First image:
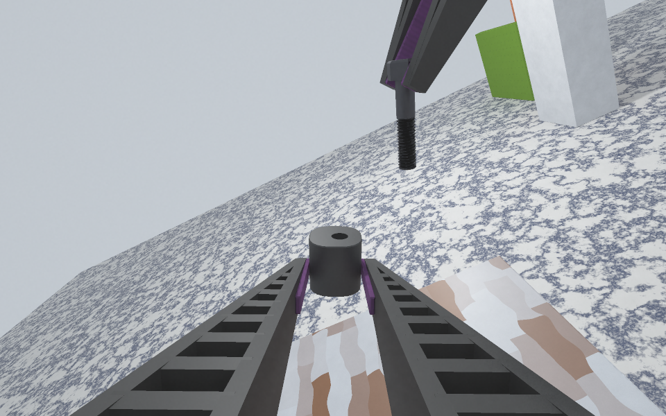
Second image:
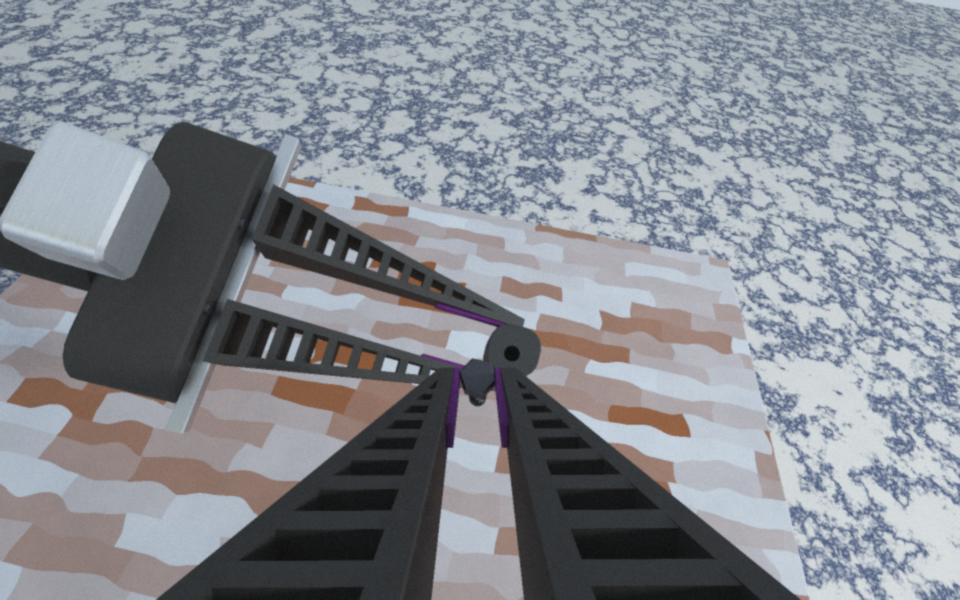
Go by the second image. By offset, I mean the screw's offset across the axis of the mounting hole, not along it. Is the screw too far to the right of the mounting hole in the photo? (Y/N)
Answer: N

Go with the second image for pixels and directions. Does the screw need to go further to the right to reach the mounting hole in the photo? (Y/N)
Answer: Y

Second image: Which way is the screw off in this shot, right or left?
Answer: It's off to the left.

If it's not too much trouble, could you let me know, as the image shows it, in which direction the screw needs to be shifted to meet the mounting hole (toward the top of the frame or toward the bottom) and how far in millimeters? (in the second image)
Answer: Toward the top of the frame, 18.8 mm

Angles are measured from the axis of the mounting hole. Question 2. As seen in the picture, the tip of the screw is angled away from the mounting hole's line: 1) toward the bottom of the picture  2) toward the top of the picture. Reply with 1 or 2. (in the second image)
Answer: 1

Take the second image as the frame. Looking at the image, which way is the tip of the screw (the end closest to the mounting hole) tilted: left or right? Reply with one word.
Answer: right

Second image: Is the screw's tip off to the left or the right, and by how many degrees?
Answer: The right, 4°
